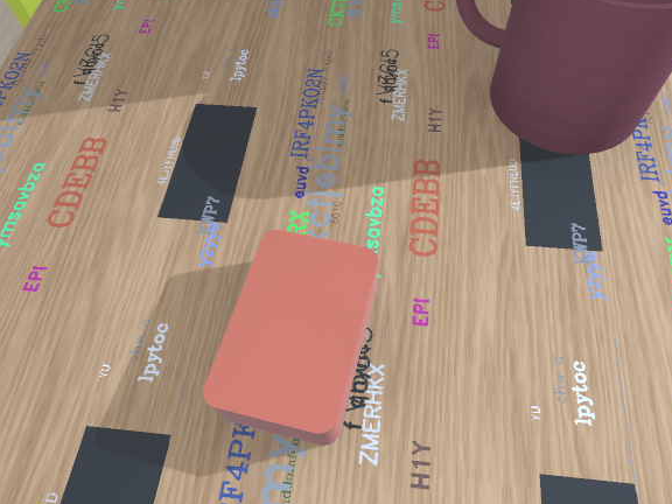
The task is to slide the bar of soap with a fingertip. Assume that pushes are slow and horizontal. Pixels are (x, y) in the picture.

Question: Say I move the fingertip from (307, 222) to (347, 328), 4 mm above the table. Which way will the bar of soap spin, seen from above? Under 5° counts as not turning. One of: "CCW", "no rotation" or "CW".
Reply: CW
